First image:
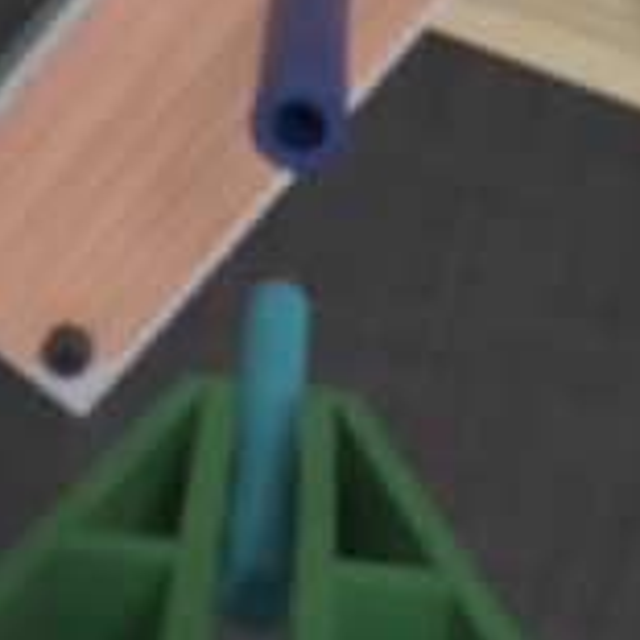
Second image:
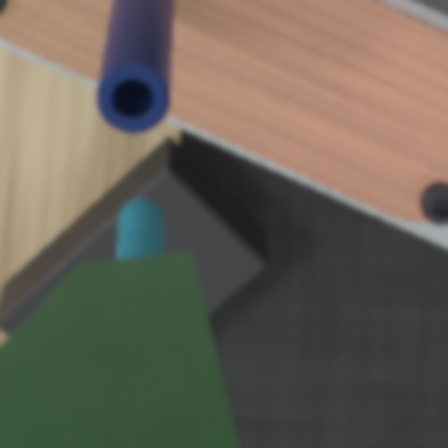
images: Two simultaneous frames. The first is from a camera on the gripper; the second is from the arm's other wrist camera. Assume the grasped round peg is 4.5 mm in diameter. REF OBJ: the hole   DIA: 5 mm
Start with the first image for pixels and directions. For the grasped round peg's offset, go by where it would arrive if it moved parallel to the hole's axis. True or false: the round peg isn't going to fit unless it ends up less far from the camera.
True
